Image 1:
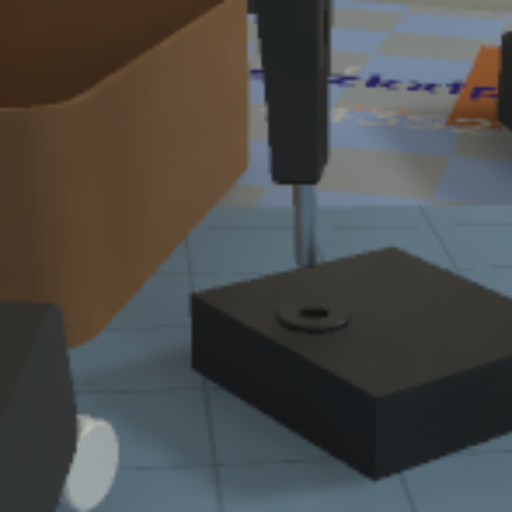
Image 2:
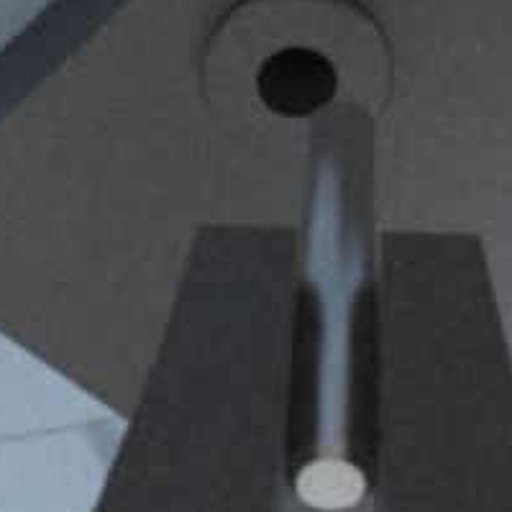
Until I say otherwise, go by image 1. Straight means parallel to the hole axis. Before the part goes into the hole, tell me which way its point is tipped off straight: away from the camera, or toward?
Away
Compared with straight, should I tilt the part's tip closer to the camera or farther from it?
Closer to the camera.
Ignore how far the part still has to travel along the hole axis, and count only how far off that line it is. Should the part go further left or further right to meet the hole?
right
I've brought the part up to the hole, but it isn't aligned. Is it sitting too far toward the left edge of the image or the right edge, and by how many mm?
The left edge, 1.5 mm
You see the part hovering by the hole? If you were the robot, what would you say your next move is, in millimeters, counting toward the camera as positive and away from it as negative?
+3.1 mm
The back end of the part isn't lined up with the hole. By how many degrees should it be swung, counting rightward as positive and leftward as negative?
+2°
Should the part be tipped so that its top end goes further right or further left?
right
